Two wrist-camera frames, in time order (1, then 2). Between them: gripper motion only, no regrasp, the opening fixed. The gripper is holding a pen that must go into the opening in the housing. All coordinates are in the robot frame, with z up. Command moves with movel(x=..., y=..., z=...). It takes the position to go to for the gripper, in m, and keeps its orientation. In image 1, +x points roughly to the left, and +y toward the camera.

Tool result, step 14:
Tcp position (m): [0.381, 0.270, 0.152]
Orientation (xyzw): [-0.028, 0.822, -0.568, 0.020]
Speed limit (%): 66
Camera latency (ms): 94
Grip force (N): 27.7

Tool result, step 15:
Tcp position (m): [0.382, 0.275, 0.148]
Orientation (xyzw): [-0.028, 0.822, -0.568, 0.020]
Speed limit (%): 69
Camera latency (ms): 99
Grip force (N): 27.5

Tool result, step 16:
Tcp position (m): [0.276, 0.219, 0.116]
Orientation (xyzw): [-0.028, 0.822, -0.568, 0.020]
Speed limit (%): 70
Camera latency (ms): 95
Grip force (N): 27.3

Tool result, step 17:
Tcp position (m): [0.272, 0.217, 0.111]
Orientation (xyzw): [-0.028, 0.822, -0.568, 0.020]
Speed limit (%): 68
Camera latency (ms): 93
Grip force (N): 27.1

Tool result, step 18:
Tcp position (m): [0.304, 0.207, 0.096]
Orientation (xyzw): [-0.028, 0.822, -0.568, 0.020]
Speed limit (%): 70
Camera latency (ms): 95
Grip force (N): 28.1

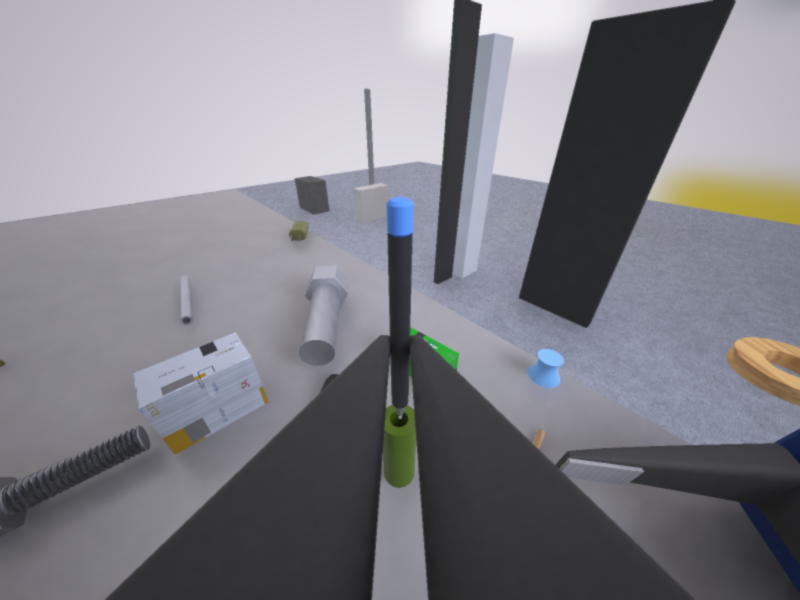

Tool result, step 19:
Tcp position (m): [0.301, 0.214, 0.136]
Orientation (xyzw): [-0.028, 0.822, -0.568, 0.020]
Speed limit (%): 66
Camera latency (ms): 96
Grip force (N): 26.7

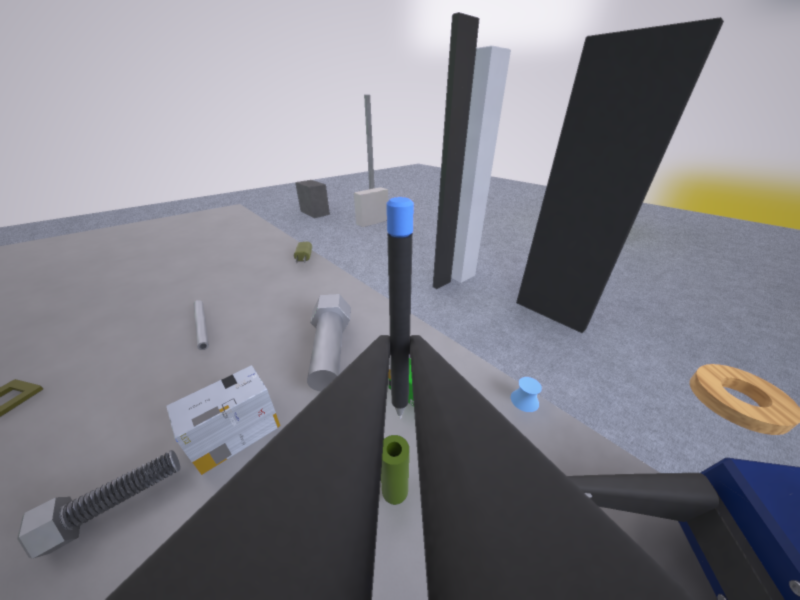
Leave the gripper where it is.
movel(x=0.301, y=0.214, z=0.136)
